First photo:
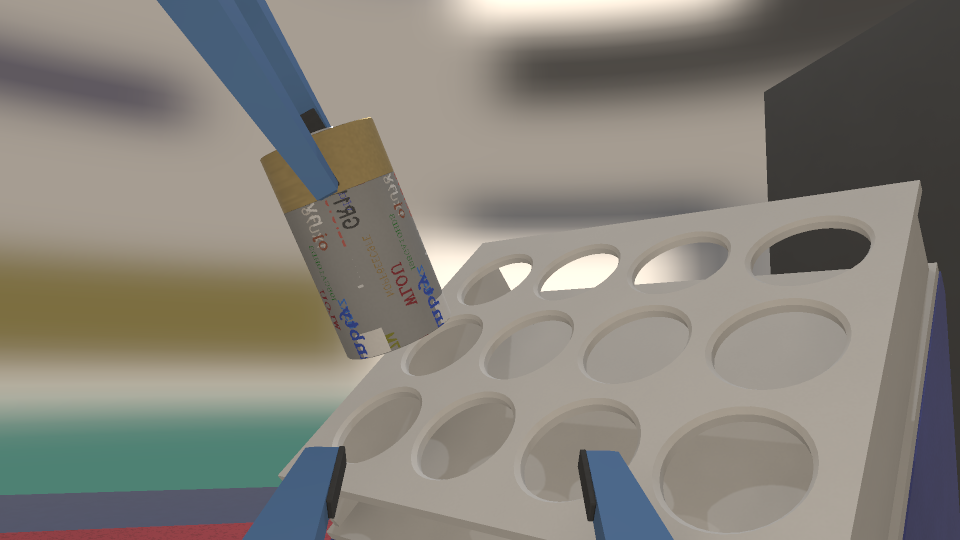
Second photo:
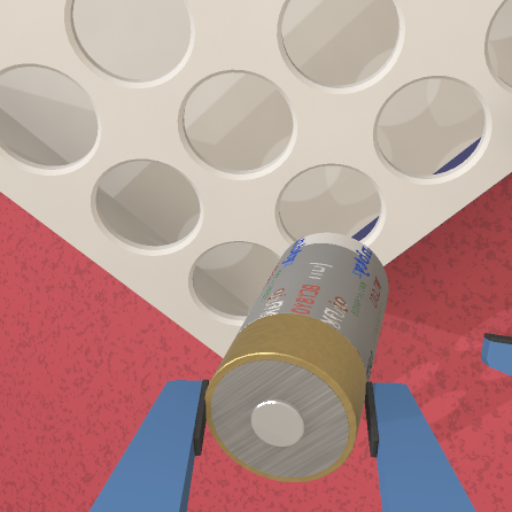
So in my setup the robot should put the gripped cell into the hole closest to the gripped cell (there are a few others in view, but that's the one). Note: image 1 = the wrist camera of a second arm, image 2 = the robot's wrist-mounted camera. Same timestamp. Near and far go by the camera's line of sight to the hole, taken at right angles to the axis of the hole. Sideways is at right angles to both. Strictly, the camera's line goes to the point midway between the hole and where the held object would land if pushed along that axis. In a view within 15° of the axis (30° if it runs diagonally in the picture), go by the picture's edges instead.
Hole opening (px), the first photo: (462, 433)
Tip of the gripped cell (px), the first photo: (399, 334)
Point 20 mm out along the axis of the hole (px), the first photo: (432, 387)
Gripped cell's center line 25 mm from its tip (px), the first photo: (367, 257)
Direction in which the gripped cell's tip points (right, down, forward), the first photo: [0.35, 0.91, 0.20]
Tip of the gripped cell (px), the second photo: (331, 284)
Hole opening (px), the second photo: (330, 213)
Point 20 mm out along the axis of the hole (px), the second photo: (333, 246)
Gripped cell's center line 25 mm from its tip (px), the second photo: (313, 330)
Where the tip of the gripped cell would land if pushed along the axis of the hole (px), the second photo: (326, 212)
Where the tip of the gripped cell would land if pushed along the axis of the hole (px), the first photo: (463, 430)
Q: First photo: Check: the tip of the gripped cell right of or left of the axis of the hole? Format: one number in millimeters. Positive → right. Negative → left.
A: 1
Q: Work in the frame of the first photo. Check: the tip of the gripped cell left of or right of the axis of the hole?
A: Right
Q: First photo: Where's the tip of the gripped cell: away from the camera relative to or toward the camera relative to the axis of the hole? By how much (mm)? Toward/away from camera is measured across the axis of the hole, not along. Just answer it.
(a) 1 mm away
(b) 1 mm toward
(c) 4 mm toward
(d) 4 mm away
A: a
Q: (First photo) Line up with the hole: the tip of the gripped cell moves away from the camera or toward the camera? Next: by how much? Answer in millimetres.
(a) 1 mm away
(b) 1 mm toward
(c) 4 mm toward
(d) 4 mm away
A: b
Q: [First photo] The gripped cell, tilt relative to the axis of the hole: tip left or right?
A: Left
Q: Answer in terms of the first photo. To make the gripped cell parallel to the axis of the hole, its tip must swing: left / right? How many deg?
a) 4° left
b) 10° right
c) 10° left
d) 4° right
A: b
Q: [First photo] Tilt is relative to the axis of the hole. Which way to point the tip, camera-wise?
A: Away from the camera.
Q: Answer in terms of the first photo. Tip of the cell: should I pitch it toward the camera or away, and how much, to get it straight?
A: Away, 11°
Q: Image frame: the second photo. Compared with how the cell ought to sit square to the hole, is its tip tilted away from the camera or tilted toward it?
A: Away from the camera
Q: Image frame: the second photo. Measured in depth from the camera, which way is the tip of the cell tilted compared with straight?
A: Away from the camera
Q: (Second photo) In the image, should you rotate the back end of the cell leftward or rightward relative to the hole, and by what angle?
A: Rightward, 12°
